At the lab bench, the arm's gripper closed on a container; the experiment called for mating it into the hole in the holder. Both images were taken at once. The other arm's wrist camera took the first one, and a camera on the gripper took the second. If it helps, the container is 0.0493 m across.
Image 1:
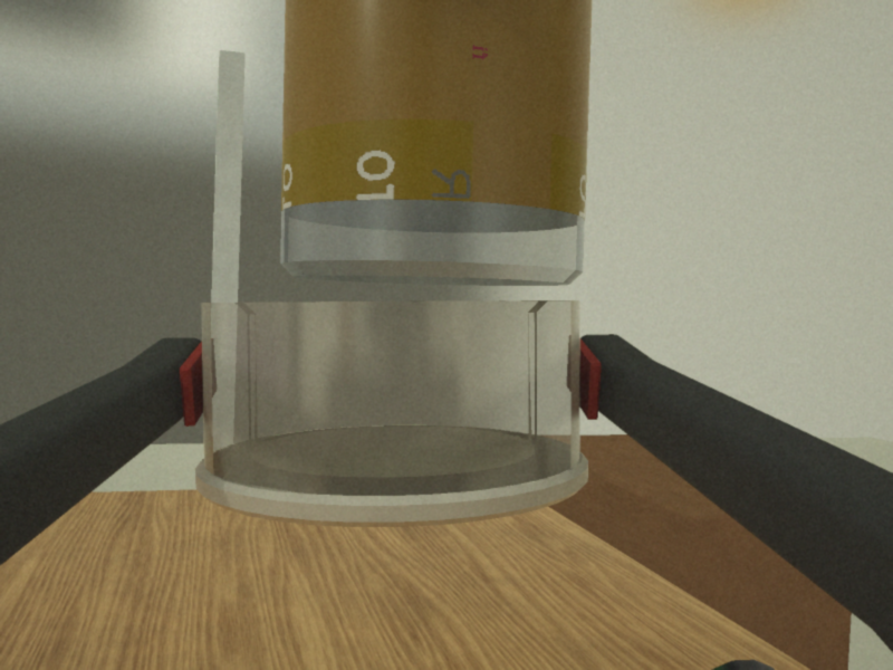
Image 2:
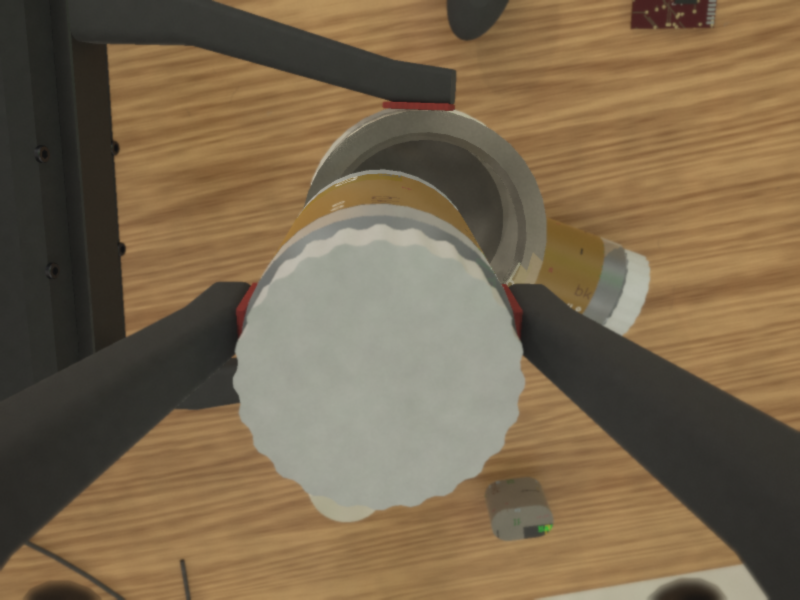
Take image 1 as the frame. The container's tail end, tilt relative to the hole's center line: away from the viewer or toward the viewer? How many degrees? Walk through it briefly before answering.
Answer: Leading end at (432, 281)
30 mm back along its center line: (436, 98)
If it were straight, that would be at (430, 98)
The difference has a component of 0.1 px away from the viewer
At about 1.53 px/mm, that's 0.1 / 1.53 = 0.1 mm
Its tail end leans asin(0.1 / 30) = 0° that way
So: 0 degrees

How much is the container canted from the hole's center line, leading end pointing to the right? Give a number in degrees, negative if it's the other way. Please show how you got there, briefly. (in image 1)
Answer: Leading end at (432, 281)
30 mm back along its center line: (436, 98)
If it were straight, that would be at (430, 98)
The difference has a component of 5.9 px to the right
At about 6.08 px/mm, that's 5.9 / 6.08 = 1.0 mm
Its tail end leans asin(1.0 / 30) = 2° that way, so its leading end points to the left
So: -2
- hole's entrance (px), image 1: (393, 301)
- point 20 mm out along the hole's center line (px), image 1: (392, 189)
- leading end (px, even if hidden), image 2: (380, 262)
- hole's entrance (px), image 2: (424, 237)
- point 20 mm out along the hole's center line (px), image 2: (428, 252)
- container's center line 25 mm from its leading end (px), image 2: (380, 288)
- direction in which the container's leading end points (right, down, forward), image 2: [-0.02, -0.29, 0.96]
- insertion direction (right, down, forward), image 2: [-0.02, -0.26, 0.97]
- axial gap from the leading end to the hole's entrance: 3.3 mm
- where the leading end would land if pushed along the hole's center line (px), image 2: (380, 259)
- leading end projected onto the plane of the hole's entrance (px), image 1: (432, 301)
